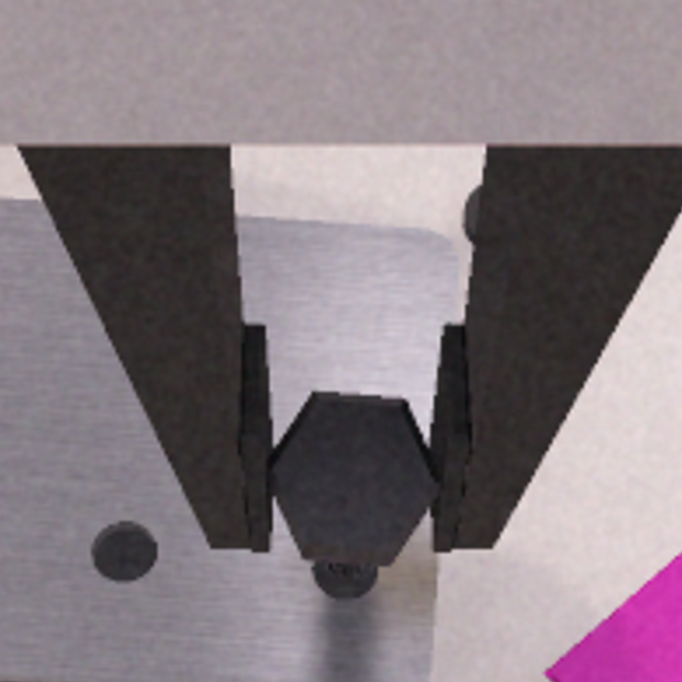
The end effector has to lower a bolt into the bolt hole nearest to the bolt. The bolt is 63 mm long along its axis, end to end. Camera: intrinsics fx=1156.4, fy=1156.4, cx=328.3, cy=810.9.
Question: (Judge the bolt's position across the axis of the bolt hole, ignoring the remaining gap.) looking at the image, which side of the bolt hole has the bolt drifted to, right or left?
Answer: right
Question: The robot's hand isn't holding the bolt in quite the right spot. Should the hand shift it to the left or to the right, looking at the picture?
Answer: It should shift it to the left.
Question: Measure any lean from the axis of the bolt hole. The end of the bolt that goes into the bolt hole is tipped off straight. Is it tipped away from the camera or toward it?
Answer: away
